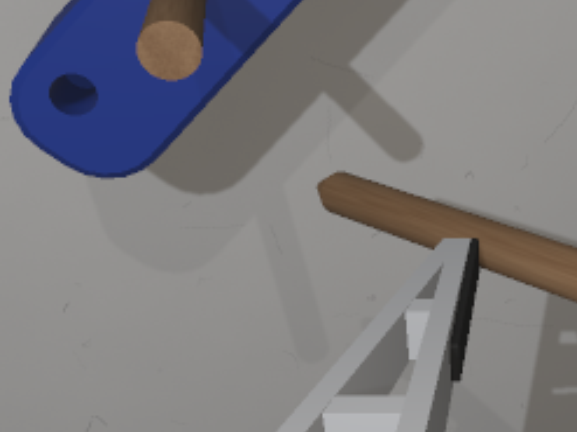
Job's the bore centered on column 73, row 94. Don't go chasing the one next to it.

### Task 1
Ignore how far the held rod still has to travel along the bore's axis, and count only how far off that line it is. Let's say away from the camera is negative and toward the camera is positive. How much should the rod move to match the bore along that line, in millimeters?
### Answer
+6.8 mm
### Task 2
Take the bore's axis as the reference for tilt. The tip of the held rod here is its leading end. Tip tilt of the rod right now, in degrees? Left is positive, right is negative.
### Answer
+33°
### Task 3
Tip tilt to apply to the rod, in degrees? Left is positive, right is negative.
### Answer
-33°
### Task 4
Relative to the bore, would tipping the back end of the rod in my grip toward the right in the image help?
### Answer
No
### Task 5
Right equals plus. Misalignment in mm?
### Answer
44.0 mm
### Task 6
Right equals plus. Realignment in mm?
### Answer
-44.0 mm
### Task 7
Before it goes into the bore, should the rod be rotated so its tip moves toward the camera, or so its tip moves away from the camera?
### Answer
It should be rotated so its tip moves toward the camera.
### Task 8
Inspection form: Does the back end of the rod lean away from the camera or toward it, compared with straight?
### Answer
The back end leans 10° toward the camera.
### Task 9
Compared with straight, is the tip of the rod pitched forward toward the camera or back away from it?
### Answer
The tip is pitched back away from the camera.
